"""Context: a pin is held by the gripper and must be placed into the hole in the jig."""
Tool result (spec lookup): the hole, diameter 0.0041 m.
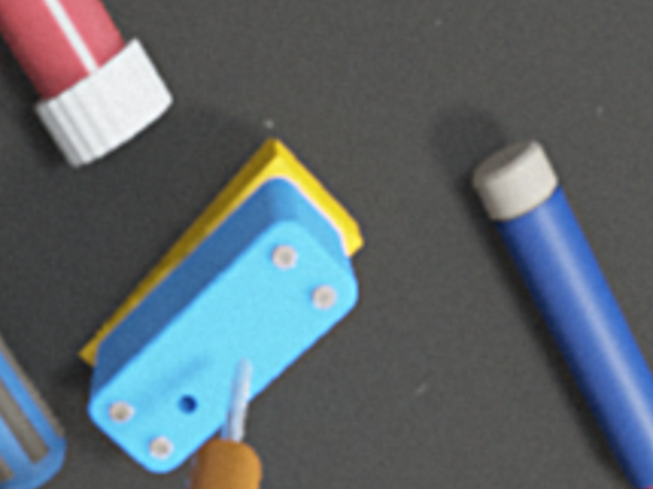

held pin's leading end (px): [244, 356]
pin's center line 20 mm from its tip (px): [235, 411]
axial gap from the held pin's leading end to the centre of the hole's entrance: 11.2 mm
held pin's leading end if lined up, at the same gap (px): [187, 431]
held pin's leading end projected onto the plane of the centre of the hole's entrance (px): [242, 331]
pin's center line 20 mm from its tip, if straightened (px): [248, 406]
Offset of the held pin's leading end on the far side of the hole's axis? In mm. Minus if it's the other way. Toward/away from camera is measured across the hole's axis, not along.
-13.9
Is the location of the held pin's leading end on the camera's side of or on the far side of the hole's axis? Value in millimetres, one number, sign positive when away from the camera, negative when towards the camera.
-13.9
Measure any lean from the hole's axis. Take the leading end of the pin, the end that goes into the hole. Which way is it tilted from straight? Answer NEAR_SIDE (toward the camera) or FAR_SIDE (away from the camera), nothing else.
NEAR_SIDE
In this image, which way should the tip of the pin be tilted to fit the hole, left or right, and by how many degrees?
Left, 6 degrees
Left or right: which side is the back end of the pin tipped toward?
Left
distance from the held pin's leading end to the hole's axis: 17.4 mm
